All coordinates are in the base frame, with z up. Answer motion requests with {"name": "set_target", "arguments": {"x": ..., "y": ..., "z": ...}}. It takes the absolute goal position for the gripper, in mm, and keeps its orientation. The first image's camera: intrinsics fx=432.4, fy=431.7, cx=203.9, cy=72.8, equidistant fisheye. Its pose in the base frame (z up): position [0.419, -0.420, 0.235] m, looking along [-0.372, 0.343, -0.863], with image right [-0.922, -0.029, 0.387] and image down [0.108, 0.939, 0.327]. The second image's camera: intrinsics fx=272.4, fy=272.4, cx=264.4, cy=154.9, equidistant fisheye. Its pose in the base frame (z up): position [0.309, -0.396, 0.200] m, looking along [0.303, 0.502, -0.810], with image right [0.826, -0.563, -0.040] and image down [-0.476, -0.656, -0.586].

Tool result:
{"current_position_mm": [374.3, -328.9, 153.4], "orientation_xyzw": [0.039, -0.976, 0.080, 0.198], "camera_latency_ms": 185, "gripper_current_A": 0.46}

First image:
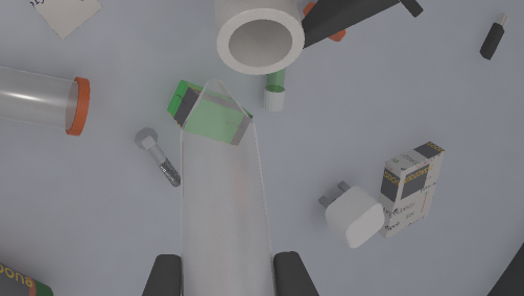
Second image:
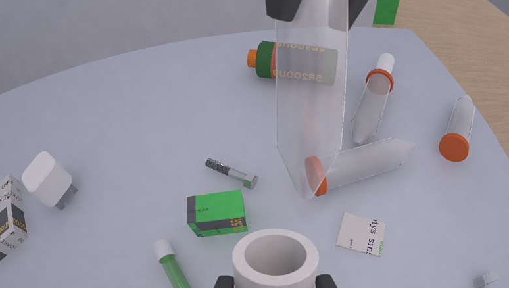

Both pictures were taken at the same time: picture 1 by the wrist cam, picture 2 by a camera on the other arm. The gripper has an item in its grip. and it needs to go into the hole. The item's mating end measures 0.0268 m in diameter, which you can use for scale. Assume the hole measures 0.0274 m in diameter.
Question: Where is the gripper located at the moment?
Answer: [374.3, -328.9, 153.4]
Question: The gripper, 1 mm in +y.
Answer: {"name": "set_target", "arguments": {"x": 374.3, "y": -327.9, "z": 153.4}}
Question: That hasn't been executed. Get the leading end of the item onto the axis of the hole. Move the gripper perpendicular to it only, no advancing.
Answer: {"name": "set_target", "arguments": {"x": 356.4, "y": -331.6, "z": 162.0}}
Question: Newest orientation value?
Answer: [0.039, -0.976, 0.080, 0.198]
